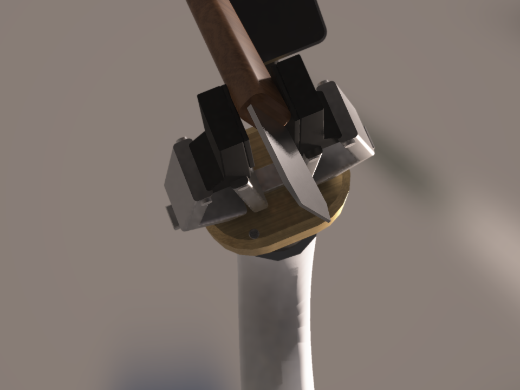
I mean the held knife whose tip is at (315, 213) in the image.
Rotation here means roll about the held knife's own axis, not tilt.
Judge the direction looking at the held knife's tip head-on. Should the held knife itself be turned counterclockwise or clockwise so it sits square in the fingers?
Clockwise
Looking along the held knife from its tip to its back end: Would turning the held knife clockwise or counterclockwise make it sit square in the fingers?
Clockwise
